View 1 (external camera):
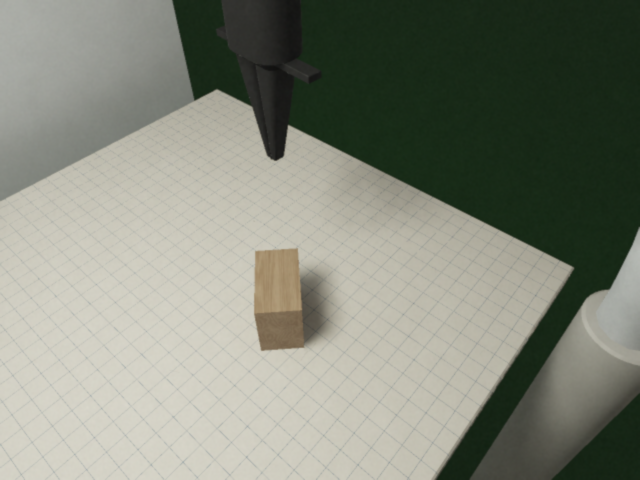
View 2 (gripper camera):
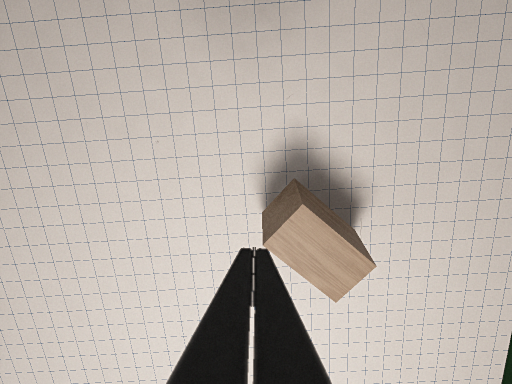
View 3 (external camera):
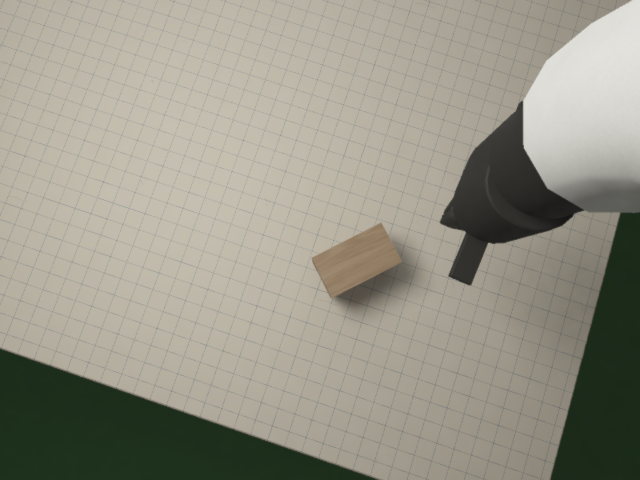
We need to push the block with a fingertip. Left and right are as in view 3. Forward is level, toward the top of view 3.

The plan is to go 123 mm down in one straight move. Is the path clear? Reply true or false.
true
